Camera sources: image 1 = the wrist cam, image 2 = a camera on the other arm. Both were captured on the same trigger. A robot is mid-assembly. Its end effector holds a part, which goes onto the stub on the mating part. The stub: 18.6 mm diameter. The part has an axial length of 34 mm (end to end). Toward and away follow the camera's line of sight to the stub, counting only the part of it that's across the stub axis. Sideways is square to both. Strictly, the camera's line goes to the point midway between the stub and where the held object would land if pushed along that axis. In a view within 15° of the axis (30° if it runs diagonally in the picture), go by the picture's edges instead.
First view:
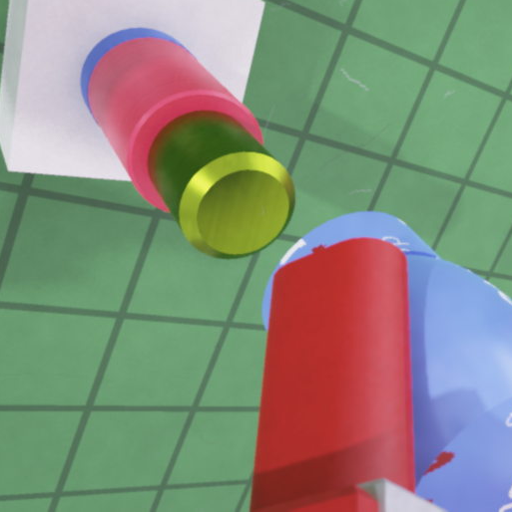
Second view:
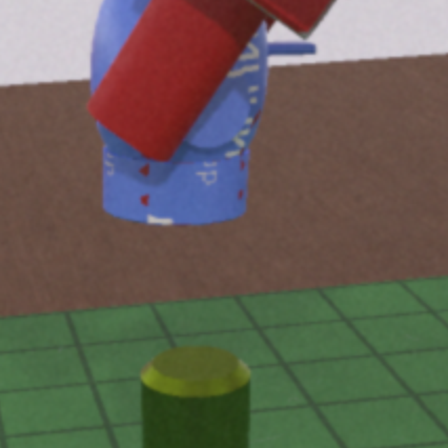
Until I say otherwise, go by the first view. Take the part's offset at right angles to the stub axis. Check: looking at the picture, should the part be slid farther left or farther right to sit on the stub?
Farther left
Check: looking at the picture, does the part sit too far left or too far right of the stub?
Too far right
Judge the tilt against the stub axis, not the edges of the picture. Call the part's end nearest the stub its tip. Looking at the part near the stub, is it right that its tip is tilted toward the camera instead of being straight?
Yes
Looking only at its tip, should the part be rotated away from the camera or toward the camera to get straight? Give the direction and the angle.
Away from the camera, 4°
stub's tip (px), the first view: (244, 212)
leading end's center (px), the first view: (344, 286)
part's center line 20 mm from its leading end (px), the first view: (425, 383)
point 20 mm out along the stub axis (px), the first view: (295, 277)
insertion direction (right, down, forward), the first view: [-0.54, -0.47, 0.70]
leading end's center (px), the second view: (174, 208)
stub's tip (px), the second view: (195, 362)
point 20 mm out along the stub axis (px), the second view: (194, 249)
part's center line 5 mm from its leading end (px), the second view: (175, 177)
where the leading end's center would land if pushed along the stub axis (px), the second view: (175, 355)
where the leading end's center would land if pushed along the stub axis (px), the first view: (271, 202)
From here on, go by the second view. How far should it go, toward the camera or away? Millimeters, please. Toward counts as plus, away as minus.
+3.1 mm
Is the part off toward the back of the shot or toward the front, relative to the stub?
Toward the back
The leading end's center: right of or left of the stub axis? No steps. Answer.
left
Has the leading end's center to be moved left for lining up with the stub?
no
